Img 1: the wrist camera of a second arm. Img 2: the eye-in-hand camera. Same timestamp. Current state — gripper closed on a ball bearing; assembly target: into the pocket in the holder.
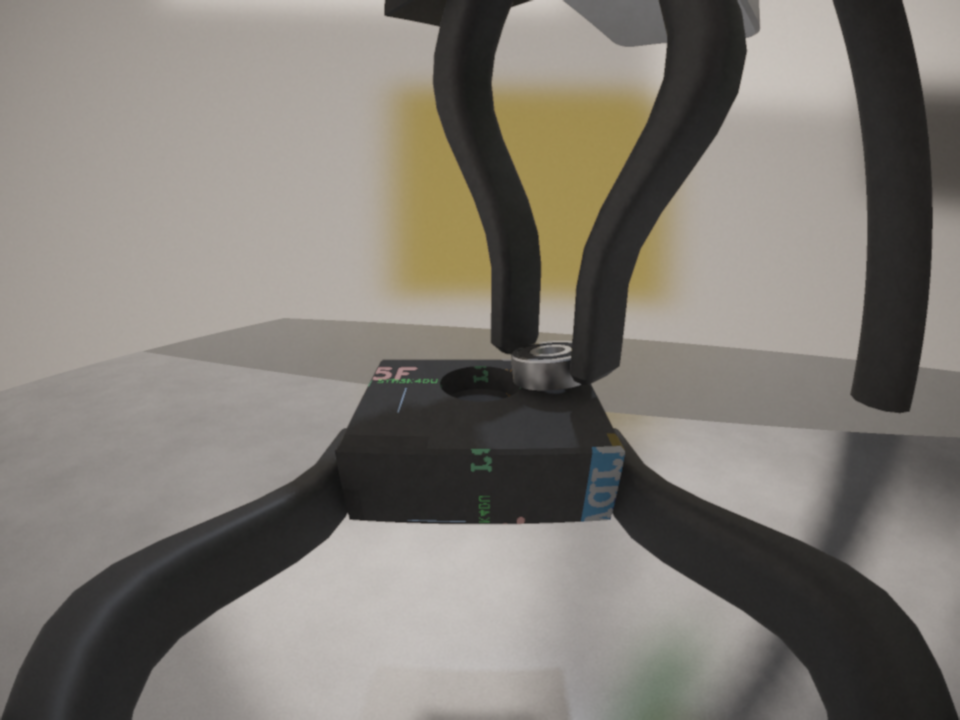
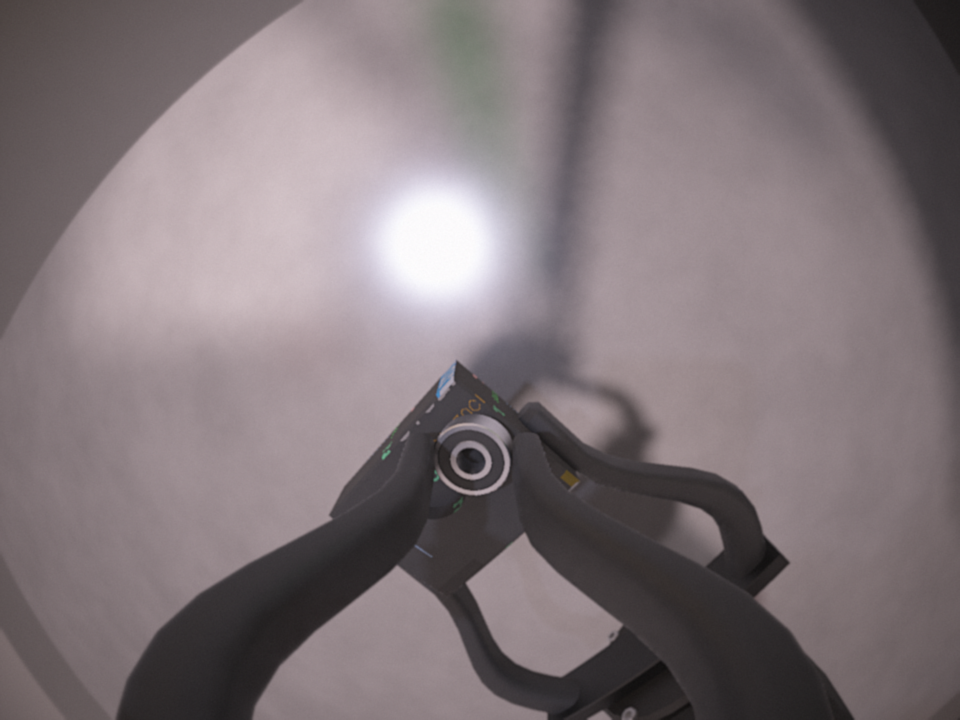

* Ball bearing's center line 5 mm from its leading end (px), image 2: (471, 459)
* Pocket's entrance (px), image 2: (429, 488)
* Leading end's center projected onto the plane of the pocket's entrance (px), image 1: (552, 384)
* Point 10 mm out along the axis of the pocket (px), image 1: (480, 337)
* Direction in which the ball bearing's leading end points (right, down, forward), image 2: [0.17, -0.22, 0.96]
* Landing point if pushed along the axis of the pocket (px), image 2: (475, 446)
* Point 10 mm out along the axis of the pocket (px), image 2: (425, 511)
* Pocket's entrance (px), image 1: (480, 382)
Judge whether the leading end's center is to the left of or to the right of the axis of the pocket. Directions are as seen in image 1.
Right
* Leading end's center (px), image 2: (475, 449)
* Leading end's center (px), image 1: (552, 376)
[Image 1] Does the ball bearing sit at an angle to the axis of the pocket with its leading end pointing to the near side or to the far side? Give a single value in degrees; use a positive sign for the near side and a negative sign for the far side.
+7
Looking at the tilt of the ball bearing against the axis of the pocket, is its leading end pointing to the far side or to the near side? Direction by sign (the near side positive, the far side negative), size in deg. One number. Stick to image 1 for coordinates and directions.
+7
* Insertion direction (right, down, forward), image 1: [0.00, 0.92, 0.38]
